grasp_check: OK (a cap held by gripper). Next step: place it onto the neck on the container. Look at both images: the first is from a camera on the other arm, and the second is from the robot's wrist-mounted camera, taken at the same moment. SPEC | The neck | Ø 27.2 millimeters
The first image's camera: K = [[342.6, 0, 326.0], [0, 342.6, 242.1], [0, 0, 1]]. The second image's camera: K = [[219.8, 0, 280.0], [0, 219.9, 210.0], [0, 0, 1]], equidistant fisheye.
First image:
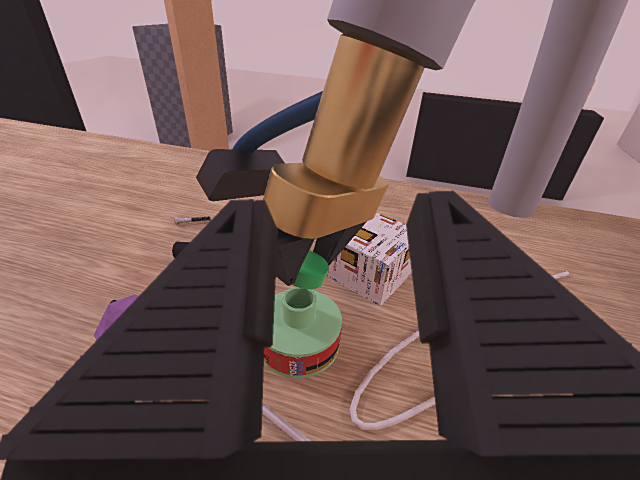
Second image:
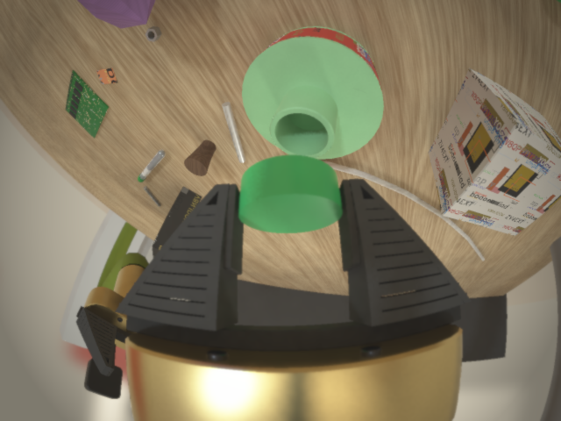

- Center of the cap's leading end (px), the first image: [302, 275]
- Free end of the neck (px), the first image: [299, 298]
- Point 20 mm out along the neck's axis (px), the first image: [299, 278]
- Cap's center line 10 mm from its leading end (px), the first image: [306, 264]
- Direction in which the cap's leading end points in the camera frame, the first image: [-0.32, 0.83, 0.45]
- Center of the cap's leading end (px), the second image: [289, 183]
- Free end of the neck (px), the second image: [301, 135]
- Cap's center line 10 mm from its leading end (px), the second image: [290, 210]
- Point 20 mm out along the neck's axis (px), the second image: [290, 170]
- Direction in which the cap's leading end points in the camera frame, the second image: [-0.02, -0.92, 0.40]
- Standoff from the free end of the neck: 24 mm
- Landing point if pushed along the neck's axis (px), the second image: [302, 139]
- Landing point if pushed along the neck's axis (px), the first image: [301, 298]
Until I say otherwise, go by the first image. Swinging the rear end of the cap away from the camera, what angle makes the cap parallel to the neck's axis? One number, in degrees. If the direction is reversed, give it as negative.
-6
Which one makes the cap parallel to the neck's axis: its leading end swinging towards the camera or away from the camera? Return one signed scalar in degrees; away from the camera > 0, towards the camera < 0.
6
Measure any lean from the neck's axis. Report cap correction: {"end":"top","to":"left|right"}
{"end":"top","to":"left"}
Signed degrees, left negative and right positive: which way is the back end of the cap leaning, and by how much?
+16°
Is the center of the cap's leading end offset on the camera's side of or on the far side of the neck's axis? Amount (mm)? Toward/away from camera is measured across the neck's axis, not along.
1 mm to the camera's side
